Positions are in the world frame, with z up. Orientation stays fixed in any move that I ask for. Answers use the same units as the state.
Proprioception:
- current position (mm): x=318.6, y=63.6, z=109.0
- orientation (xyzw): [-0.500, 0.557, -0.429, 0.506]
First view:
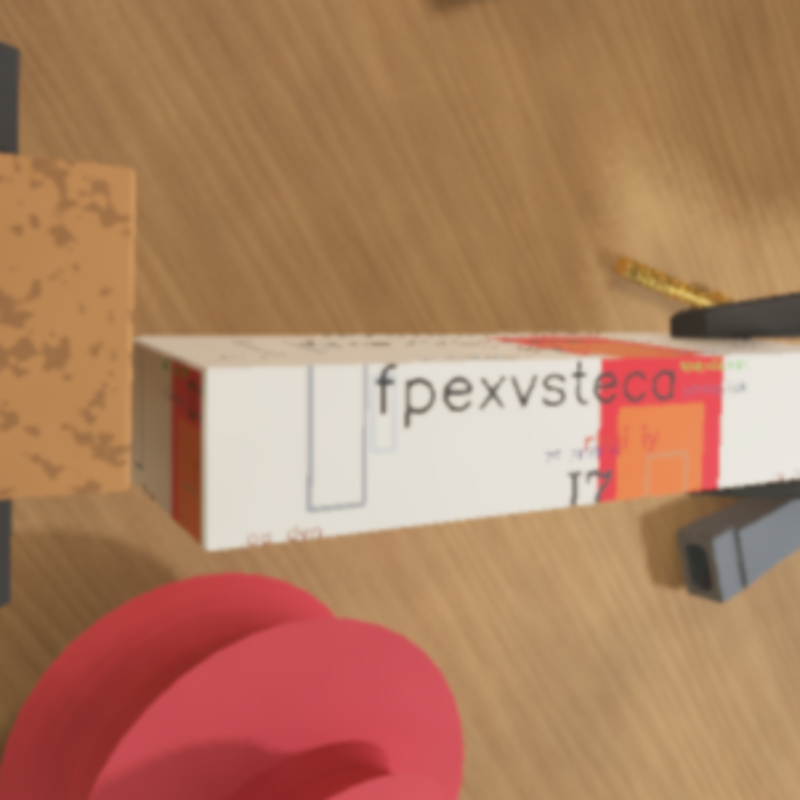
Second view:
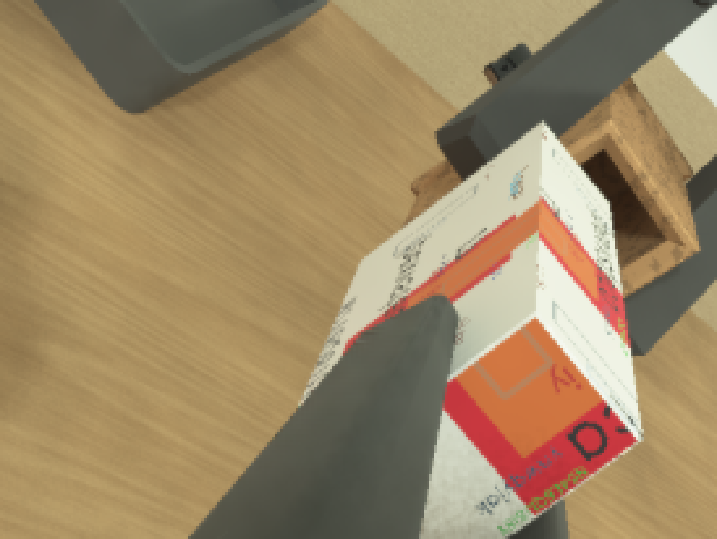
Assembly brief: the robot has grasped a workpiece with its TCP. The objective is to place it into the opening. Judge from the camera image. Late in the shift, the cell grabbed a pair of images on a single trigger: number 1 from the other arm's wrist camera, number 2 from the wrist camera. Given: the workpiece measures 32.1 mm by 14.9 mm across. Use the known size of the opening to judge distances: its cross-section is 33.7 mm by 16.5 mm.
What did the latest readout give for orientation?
[-0.500, 0.557, -0.429, 0.506]
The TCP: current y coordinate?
63.6 mm
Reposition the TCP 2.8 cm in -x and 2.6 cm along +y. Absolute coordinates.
x=290.6, y=89.6, z=109.0
